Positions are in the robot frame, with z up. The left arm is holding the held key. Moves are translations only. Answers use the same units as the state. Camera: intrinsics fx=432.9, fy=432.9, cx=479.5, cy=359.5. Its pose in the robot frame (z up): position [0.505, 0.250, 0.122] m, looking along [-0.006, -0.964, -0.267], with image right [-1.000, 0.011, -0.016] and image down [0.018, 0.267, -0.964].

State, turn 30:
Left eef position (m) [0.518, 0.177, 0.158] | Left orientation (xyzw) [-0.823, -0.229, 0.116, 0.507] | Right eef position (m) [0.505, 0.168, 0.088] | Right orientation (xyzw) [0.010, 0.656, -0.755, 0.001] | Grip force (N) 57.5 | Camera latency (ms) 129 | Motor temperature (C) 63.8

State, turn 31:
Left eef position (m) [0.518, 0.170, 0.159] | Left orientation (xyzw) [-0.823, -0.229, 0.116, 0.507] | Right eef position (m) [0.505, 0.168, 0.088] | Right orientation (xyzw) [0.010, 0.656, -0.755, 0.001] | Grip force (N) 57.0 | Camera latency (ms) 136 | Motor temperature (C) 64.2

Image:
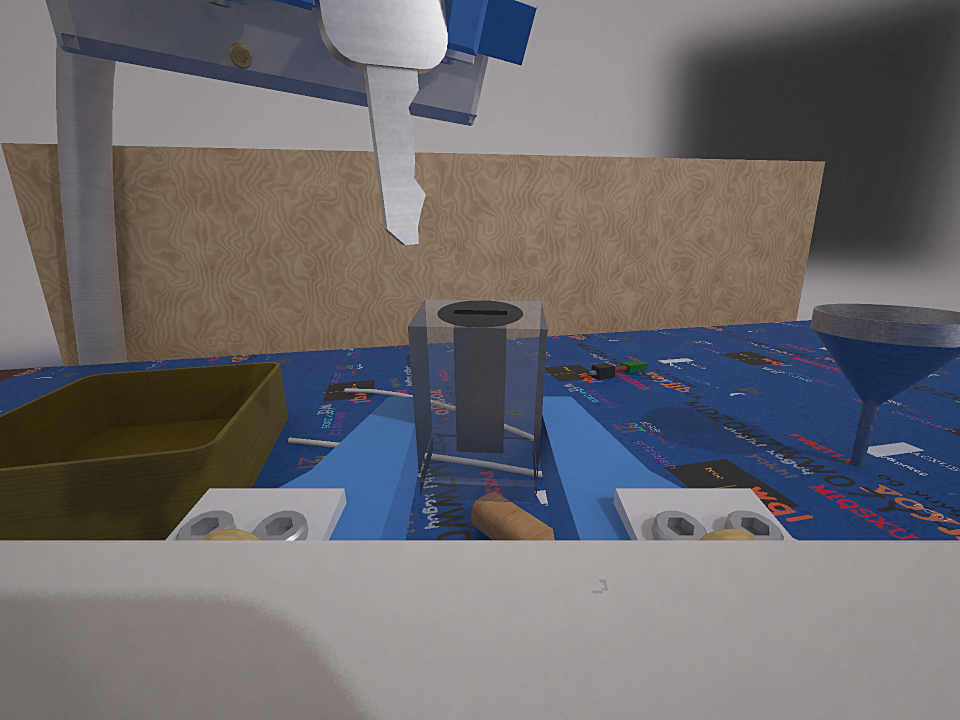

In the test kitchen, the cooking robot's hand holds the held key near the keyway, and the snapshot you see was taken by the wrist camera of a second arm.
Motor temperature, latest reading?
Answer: 64.2 C

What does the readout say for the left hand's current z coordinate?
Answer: 0.159

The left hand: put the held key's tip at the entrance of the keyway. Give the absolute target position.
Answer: [0.505, 0.180, 0.148]
